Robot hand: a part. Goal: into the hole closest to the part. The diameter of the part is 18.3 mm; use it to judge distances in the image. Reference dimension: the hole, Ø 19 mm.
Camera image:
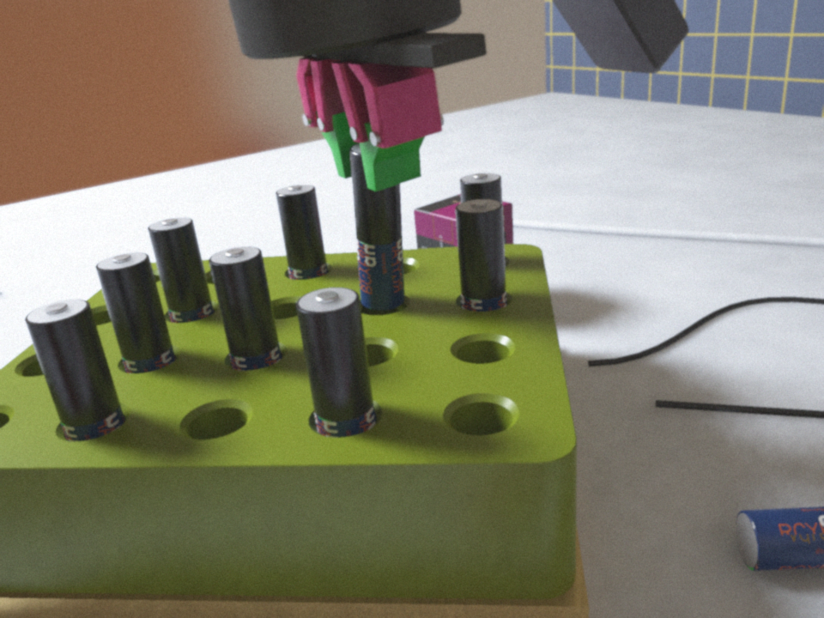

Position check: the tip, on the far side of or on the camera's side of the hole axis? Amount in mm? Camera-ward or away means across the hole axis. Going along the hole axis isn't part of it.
far side, 1 mm
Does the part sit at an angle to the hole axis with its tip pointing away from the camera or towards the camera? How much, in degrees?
away, 5.7°
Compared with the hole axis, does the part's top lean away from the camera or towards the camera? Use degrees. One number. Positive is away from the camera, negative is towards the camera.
-5.7
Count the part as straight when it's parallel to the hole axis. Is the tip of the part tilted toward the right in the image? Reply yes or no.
no
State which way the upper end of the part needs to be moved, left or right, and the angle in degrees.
Left, 3.0 degrees
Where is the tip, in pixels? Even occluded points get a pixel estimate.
[382, 300]
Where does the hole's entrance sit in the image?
[382, 303]
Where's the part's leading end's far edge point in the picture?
[381, 289]
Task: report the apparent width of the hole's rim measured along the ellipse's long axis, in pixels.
46 px
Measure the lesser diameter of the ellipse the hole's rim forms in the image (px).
18 px
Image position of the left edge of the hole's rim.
[360, 306]
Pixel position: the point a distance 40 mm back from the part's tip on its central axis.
[377, 210]
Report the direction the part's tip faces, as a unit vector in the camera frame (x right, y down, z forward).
[0.03, 0.87, 0.50]
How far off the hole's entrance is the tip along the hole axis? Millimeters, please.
1 mm
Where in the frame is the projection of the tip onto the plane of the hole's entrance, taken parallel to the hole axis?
[383, 302]
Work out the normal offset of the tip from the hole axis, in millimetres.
1 mm
